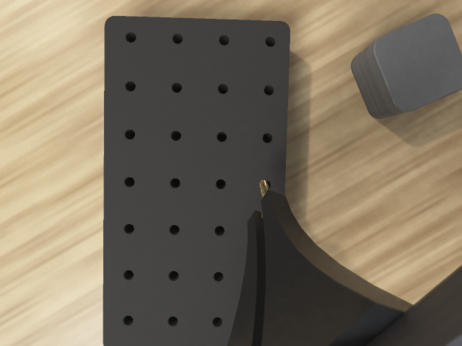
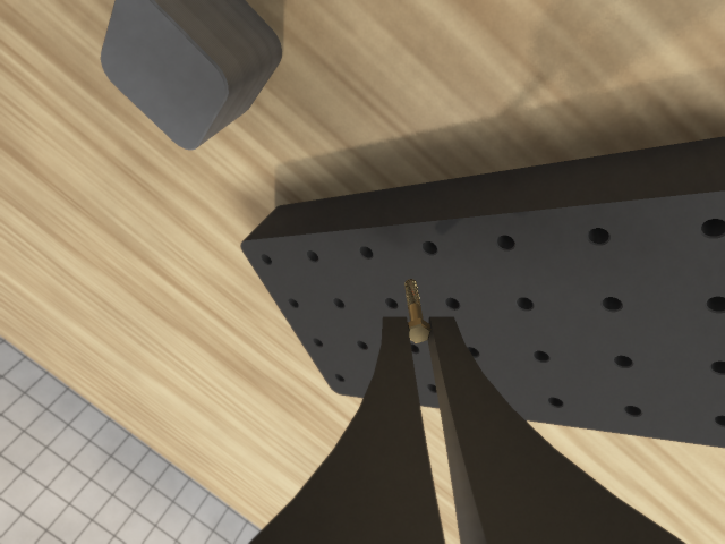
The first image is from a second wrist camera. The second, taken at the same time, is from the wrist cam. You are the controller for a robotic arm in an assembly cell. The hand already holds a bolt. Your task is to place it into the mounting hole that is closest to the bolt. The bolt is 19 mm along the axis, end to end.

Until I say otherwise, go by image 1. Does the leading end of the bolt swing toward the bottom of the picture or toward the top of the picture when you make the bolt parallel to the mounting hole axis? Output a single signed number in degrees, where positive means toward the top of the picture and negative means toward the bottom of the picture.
-29
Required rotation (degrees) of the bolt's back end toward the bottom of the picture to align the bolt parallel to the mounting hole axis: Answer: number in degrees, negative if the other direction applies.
-29
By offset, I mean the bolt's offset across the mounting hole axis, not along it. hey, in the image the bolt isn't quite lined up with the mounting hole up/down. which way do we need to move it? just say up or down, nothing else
down
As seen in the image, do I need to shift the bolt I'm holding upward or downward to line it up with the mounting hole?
downward
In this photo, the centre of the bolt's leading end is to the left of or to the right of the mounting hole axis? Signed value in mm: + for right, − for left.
-2.4
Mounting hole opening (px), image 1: (266, 185)
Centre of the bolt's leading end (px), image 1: (263, 182)
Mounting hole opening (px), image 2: (429, 248)
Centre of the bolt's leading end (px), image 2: (410, 283)
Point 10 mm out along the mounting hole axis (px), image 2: (414, 273)
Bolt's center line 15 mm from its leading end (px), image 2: (416, 322)
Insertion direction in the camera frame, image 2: [0.43, -0.63, 0.64]
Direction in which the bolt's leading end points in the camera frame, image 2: [-0.01, -0.53, 0.85]
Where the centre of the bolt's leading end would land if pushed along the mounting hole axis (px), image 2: (426, 256)
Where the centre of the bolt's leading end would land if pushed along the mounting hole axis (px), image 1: (260, 180)
